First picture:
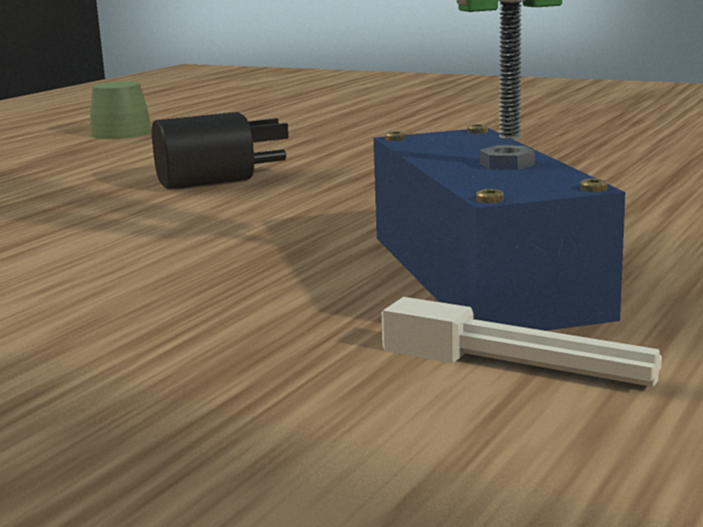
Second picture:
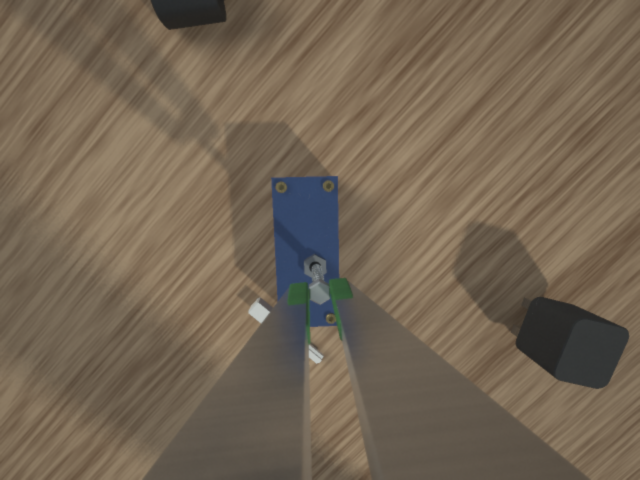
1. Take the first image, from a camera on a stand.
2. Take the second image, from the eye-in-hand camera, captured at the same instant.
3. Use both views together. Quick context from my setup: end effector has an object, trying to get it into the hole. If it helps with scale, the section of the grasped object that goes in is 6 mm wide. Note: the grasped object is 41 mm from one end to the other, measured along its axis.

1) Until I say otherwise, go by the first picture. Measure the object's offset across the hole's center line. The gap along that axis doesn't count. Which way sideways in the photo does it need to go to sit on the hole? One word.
left
